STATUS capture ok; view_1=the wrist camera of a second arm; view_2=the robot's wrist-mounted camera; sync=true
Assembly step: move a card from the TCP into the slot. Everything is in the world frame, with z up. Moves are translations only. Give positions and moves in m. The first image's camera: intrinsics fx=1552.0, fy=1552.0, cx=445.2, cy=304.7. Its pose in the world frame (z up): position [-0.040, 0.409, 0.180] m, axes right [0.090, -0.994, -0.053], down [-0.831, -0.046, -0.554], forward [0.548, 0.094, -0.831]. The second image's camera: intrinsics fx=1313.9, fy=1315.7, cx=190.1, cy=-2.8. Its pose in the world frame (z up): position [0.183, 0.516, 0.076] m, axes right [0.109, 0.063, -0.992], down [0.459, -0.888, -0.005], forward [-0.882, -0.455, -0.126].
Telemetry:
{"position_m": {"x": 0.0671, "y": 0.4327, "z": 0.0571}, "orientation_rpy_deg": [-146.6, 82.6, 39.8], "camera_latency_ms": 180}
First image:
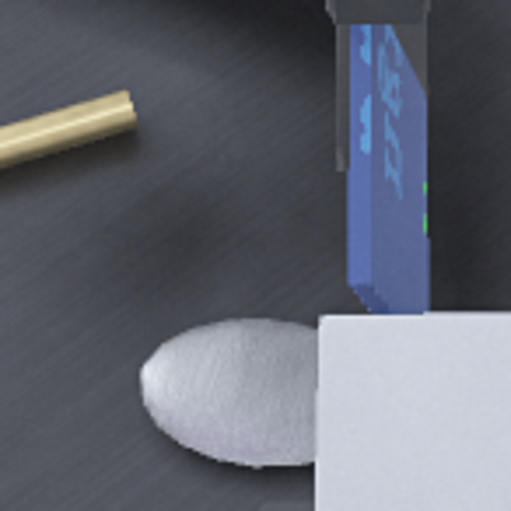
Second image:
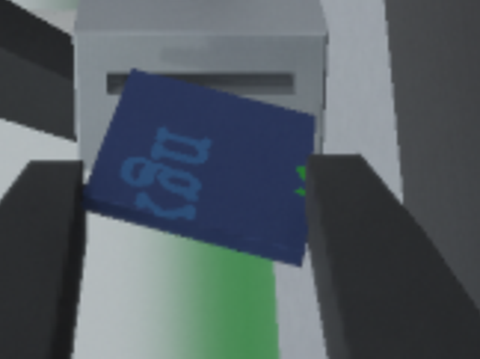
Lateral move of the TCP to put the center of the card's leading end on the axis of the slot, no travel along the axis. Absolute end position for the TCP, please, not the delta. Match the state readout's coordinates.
{"x": 0.0671, "y": 0.4306, "z": 0.0594}
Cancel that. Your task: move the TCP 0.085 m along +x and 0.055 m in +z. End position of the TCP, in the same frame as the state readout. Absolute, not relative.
{"x": 0.1521, "y": 0.4327, "z": 0.1121}
